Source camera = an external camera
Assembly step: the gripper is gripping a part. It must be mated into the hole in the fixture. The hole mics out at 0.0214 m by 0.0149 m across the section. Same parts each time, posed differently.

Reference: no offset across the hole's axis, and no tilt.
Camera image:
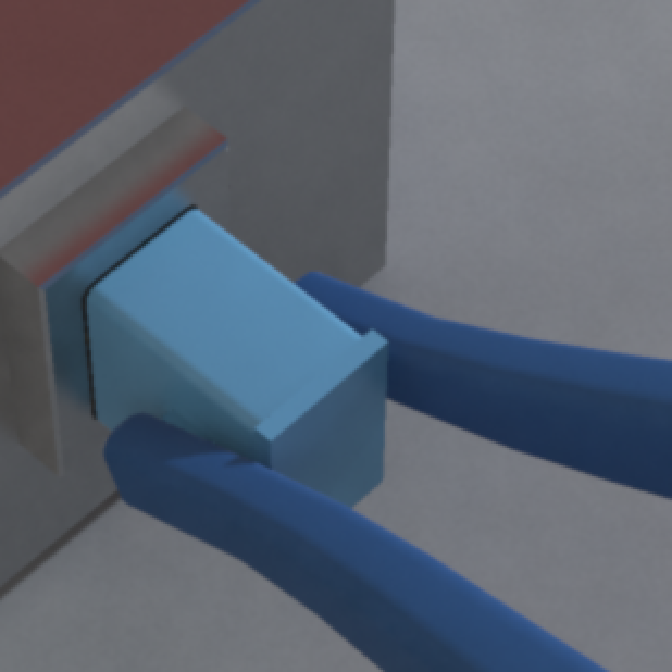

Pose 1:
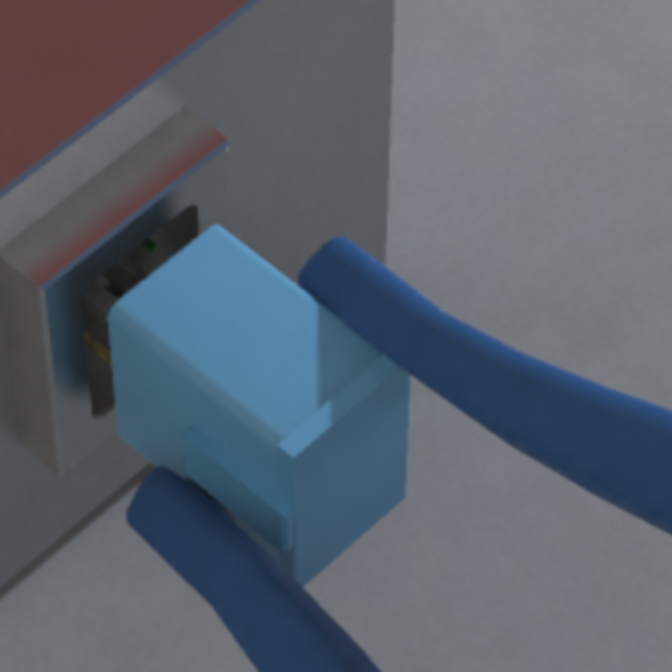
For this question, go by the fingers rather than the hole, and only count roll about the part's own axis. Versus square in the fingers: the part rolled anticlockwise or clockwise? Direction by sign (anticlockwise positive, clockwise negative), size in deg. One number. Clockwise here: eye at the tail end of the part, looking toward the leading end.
-30
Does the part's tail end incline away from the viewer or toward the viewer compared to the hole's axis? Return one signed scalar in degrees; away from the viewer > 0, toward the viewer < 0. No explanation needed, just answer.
0
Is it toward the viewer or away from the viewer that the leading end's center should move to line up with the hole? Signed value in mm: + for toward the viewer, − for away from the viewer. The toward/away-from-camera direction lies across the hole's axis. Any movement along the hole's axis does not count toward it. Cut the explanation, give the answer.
0.0
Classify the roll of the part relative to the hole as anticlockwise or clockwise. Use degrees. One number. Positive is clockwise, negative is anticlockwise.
0

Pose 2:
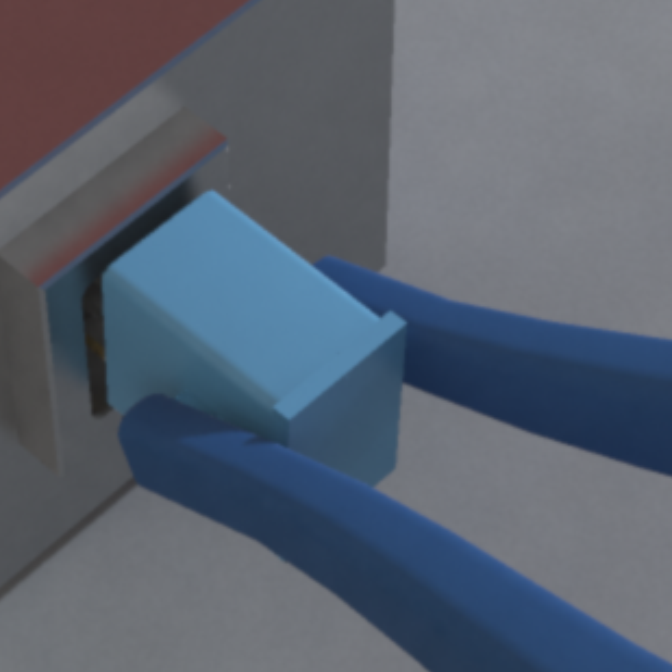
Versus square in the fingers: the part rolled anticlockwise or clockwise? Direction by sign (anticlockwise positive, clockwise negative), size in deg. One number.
0
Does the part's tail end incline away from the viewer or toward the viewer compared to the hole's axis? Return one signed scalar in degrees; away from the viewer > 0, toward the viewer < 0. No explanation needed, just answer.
0
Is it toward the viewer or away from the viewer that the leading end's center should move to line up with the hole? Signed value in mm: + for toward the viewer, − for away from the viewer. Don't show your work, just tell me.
-2.0
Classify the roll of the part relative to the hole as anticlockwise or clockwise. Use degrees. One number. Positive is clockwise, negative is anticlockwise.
2

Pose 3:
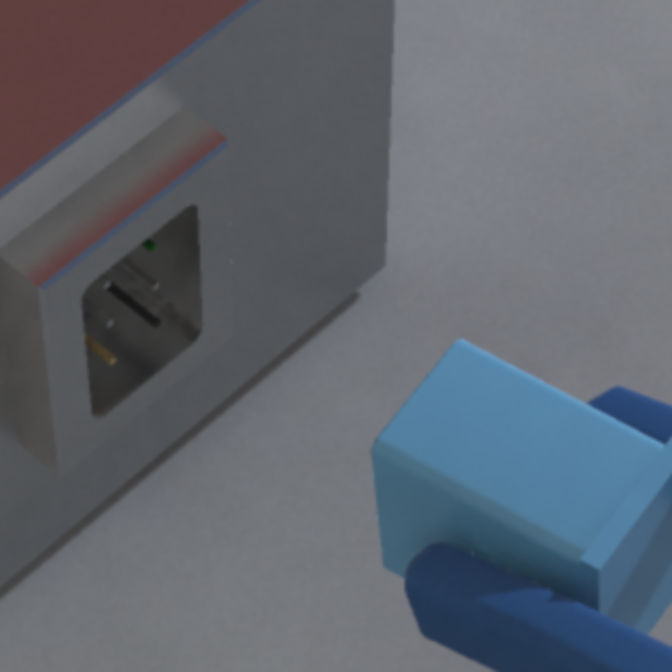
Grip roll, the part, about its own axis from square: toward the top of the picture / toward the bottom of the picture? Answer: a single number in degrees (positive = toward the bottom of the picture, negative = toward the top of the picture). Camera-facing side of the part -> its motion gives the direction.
3
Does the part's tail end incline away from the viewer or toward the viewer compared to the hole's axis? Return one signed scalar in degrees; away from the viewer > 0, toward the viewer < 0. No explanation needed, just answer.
1
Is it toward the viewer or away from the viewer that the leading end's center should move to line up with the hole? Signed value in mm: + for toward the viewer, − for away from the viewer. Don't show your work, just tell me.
0.8
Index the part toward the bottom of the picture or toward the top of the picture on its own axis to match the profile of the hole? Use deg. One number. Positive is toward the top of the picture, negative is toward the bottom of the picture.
3

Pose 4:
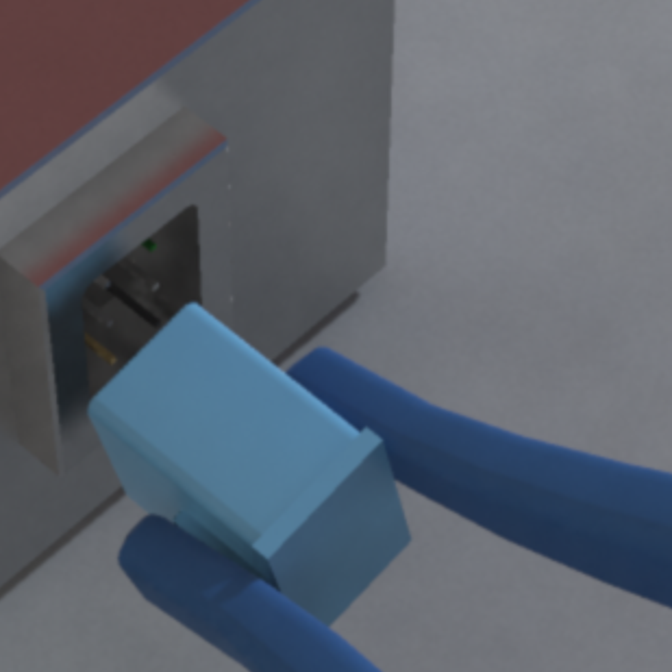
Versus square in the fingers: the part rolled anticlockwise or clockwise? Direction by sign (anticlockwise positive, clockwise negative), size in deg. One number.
0
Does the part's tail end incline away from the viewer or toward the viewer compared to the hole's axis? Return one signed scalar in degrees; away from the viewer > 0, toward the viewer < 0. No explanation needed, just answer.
0
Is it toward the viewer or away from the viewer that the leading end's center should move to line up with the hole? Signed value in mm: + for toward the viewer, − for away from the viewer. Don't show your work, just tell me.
4.0
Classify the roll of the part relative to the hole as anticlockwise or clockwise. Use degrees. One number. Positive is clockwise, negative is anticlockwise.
-12

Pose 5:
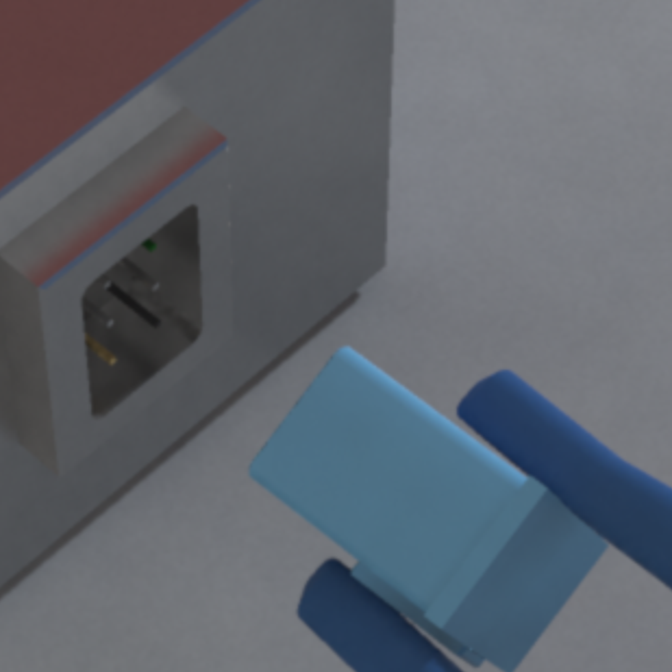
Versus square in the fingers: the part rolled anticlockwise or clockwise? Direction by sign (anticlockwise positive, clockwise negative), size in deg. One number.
0
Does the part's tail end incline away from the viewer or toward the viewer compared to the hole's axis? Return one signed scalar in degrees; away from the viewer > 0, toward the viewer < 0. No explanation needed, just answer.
-1
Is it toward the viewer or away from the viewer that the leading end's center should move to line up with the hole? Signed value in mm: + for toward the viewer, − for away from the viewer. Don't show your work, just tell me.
-0.8
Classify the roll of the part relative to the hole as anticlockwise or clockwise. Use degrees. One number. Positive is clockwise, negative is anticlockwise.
-27

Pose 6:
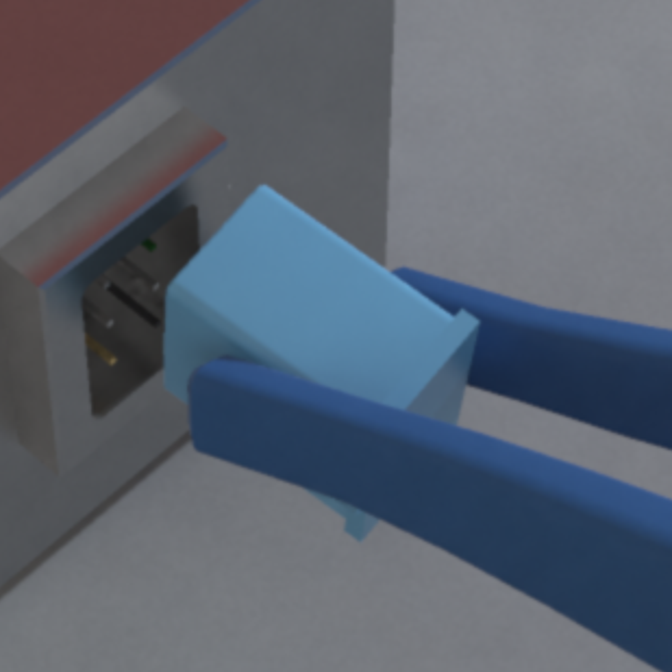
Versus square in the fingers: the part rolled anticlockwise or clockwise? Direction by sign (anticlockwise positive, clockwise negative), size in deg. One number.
28
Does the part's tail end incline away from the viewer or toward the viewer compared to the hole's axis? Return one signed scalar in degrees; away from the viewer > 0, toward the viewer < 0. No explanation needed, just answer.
10
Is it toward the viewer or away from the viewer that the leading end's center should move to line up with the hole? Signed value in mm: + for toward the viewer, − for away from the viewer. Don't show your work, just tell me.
-3.8
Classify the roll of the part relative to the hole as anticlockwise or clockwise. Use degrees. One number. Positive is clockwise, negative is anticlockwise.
-5
